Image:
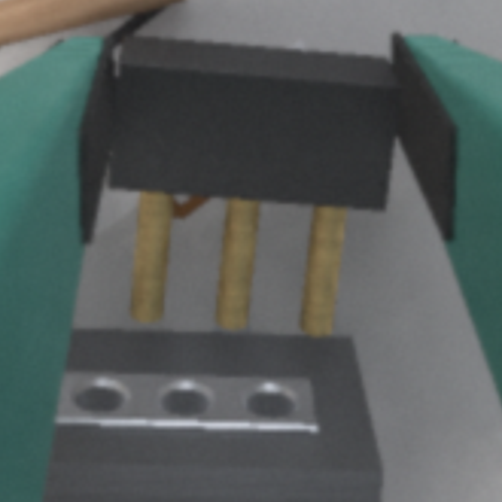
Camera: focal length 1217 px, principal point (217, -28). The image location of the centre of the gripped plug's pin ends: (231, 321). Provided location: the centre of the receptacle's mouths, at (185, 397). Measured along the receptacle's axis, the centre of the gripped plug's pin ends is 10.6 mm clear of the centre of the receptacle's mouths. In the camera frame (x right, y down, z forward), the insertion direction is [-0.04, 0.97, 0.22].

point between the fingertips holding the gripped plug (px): (252, 78)
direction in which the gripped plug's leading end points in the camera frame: [-0.09, 0.97, 0.22]
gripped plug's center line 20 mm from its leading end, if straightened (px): (237, 188)

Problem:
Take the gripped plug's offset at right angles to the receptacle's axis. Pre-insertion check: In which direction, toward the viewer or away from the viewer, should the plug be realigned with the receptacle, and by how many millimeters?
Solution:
Toward the viewer, 2.9 mm

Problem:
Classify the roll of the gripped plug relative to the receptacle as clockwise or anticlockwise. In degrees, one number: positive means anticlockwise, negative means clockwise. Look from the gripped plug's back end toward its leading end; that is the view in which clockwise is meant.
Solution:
0.1

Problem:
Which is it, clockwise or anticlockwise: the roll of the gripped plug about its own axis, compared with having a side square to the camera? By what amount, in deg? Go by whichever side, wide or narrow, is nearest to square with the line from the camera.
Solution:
4.3 deg anticlockwise

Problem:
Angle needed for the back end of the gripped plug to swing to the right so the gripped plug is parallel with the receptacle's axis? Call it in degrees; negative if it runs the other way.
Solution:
-3.0

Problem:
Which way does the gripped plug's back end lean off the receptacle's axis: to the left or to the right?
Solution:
right
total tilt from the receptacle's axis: 3.0 deg
